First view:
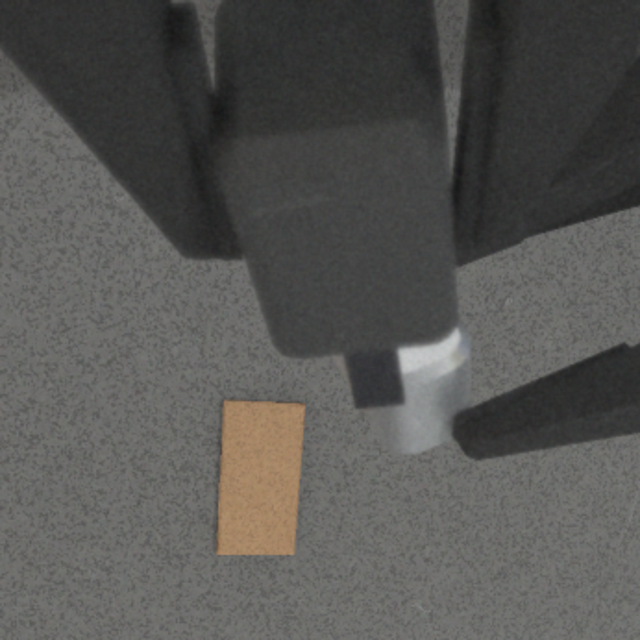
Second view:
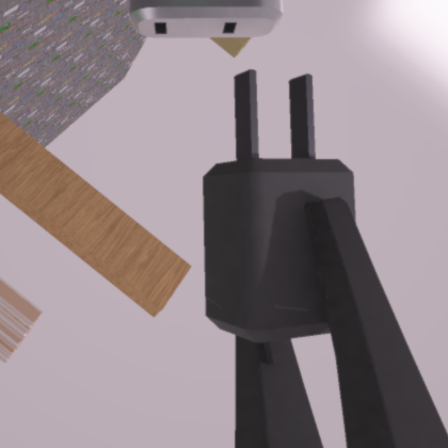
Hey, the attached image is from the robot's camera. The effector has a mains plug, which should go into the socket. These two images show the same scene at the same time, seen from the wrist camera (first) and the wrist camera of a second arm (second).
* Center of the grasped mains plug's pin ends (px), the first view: (377, 361)
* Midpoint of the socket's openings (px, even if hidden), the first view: (384, 288)
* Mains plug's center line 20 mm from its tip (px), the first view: (360, 260)
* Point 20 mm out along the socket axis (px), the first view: (372, 186)
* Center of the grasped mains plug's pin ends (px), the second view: (273, 74)
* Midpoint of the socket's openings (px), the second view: (195, 28)
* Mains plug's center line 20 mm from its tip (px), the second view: (276, 175)
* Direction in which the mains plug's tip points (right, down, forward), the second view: [-0.02, -0.99, 0.11]
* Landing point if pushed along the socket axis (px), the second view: (271, 39)
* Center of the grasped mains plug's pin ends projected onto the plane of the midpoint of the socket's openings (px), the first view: (382, 391)
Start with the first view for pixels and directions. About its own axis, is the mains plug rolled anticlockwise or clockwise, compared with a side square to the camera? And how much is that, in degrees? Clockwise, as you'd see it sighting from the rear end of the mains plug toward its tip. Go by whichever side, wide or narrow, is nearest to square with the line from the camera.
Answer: Clockwise, 5.3 degrees
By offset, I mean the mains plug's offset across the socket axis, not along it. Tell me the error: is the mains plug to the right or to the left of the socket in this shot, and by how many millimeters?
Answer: To the left, 2.1 millimeters
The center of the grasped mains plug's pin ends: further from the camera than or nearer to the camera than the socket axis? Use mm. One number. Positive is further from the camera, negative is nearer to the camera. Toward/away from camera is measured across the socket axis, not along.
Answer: -17.2
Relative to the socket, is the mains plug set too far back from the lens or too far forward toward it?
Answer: Too far forward toward the lens, 17.2 mm.
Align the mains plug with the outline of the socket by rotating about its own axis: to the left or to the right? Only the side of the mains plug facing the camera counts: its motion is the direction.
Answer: Right
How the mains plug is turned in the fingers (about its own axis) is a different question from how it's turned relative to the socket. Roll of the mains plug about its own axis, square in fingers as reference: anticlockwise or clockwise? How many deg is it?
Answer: Clockwise, 0.2 degrees
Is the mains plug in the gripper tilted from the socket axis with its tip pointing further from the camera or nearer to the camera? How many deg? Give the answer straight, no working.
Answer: Further, 0.5 degrees
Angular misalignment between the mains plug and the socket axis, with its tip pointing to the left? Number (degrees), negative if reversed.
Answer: -1.3
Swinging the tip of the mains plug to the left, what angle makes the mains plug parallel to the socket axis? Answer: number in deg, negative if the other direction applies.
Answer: 1.3
